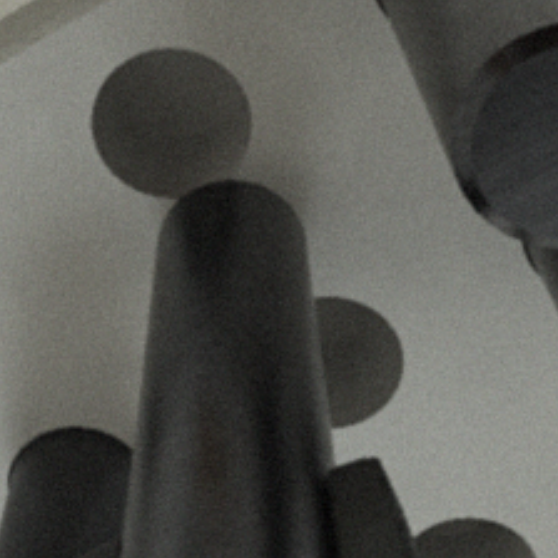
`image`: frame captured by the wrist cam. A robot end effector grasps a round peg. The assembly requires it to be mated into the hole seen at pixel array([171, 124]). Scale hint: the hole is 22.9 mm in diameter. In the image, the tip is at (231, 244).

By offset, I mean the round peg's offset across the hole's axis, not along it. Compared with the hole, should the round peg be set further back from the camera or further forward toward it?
Further forward
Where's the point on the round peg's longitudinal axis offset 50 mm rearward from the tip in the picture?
(233, 443)
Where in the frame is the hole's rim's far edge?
(168, 198)
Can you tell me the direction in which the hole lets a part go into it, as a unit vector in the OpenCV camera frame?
[0.06, -0.33, 0.94]
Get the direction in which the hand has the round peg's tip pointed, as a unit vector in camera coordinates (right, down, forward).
[0.06, -0.33, 0.94]
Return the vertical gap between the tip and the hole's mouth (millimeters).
1 mm
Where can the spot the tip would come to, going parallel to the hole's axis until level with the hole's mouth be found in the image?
(231, 241)
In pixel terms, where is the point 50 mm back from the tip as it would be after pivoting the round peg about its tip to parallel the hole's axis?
(233, 443)
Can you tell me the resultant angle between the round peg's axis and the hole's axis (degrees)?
0.0°
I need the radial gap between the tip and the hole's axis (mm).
20 mm
